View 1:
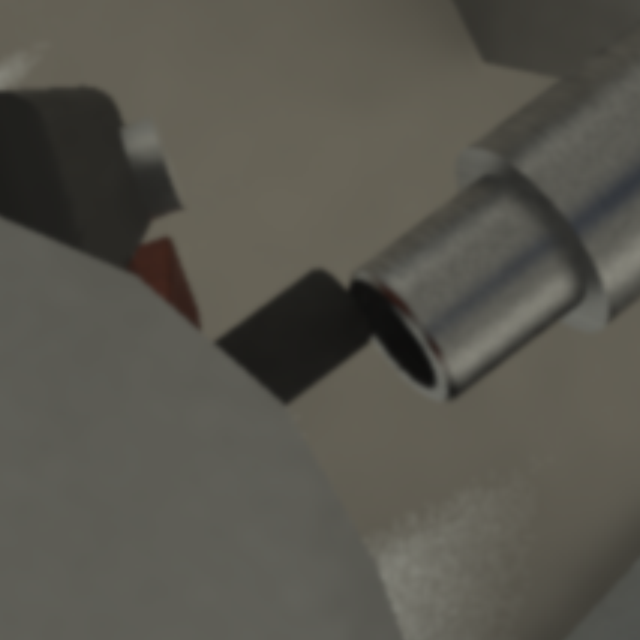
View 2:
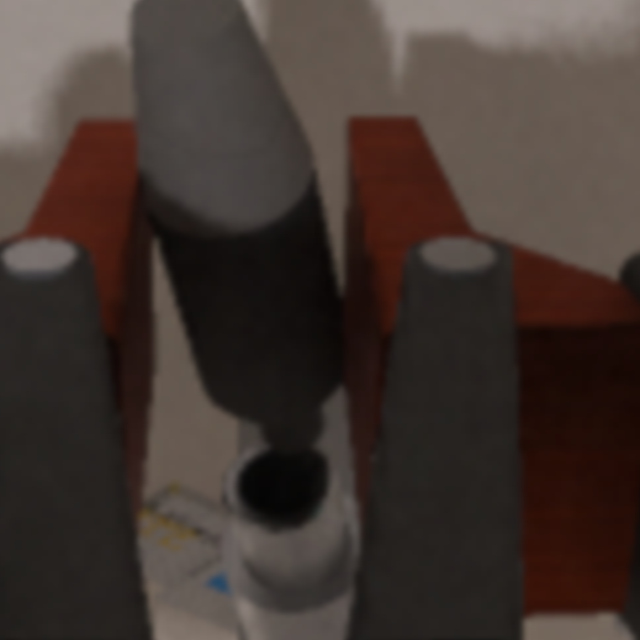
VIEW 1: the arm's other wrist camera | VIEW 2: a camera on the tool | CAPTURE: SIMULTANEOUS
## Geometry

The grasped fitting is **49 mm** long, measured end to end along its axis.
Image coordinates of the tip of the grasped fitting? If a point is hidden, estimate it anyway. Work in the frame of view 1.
[343, 304]
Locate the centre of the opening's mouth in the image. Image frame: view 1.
[397, 340]
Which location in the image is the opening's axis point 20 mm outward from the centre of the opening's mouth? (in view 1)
[142, 531]
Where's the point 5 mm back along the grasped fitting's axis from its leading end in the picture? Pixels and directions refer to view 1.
[282, 349]
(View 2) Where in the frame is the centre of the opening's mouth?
[278, 481]
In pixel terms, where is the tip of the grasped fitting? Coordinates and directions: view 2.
[292, 427]
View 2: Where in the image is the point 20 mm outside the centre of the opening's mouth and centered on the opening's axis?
[237, 338]
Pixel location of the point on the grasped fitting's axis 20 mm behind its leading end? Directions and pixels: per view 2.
[254, 281]
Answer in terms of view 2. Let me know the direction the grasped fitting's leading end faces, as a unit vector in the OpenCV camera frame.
[0.17, 0.73, 0.66]
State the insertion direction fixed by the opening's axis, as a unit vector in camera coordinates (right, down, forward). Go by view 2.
[0.17, 0.73, 0.66]
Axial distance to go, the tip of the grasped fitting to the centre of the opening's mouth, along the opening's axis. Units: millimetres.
0.2 mm
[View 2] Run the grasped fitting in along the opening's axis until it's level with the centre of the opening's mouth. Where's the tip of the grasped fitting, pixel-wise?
[293, 428]
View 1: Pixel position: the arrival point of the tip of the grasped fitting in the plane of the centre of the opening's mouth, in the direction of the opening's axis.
[345, 303]
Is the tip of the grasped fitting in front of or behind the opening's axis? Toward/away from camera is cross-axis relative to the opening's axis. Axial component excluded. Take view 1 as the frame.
behind
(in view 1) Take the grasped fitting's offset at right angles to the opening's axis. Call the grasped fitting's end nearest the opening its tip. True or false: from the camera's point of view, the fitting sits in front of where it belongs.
False
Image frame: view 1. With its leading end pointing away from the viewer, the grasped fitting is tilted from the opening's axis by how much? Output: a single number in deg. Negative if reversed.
0
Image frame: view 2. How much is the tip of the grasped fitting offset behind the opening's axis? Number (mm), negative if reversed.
+5.2
